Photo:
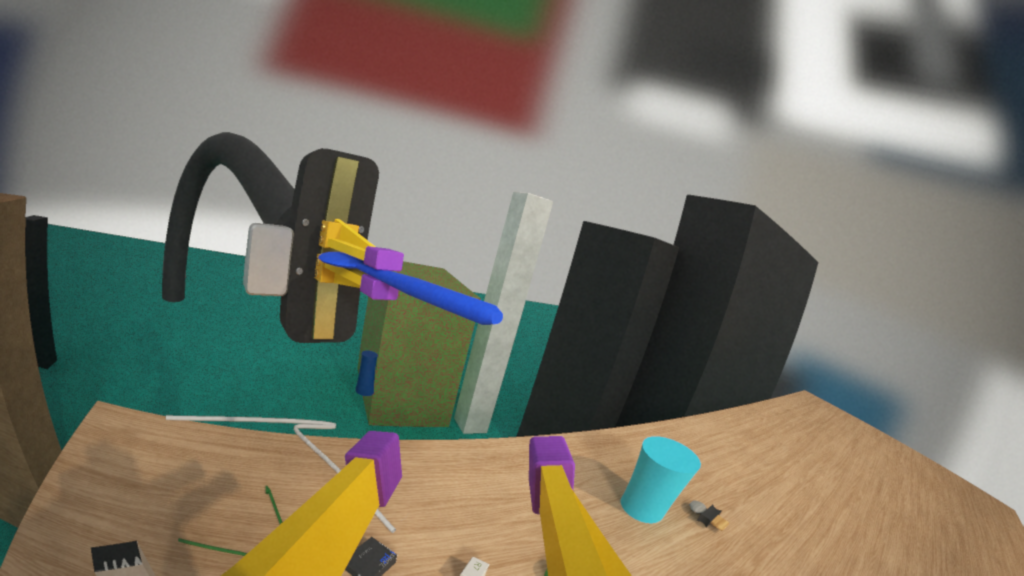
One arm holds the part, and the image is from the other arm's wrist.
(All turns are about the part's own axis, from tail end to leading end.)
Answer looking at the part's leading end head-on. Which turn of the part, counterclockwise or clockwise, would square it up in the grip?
clockwise
